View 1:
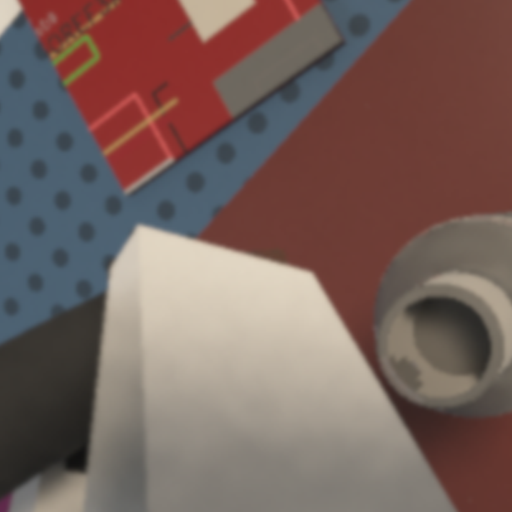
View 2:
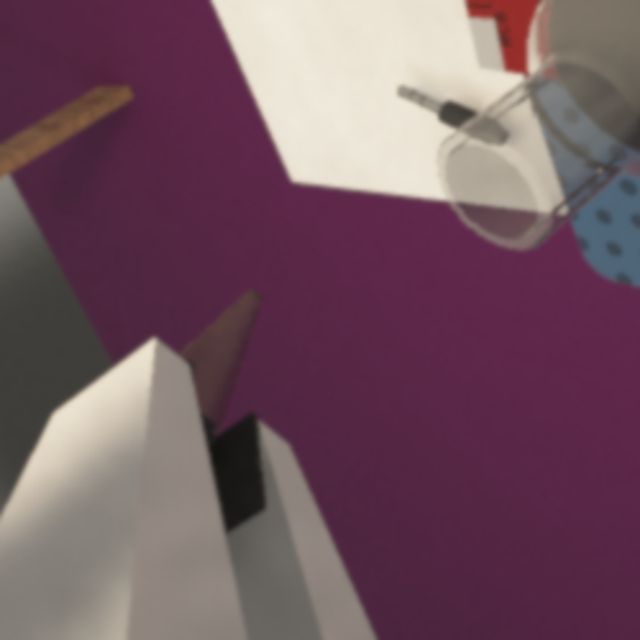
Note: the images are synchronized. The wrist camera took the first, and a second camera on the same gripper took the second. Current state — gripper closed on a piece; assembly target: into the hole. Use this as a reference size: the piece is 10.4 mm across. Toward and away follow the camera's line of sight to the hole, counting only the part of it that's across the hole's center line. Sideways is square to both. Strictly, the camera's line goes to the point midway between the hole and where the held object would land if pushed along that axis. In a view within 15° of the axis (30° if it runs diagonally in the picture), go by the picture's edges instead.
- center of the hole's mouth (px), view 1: [438, 347]
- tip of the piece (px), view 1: [278, 258]
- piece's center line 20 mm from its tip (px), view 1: [162, 325]
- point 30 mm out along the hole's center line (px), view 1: [386, 389]
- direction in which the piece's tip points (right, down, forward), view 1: [0.56, -0.40, 0.72]
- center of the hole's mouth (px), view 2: [489, 192]
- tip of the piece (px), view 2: [255, 294]
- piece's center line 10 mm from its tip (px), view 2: [213, 360]
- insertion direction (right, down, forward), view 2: [0.77, -0.51, 0.39]
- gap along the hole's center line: 25 mm
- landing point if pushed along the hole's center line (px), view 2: [390, 192]
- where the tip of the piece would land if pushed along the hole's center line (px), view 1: [341, 247]
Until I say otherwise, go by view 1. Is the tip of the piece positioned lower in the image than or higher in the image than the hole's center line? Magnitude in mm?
higher, 13 mm
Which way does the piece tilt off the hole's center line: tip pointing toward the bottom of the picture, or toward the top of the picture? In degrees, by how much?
up, 15°
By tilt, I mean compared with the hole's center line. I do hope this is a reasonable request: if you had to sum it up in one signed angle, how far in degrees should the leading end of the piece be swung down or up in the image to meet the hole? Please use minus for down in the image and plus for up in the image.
-15°
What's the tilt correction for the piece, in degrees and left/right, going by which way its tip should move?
14° left
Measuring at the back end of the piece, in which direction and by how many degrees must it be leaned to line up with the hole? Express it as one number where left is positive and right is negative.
-14°
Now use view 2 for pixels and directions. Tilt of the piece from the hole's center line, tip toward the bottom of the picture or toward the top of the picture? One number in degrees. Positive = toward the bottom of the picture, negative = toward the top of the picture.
-19
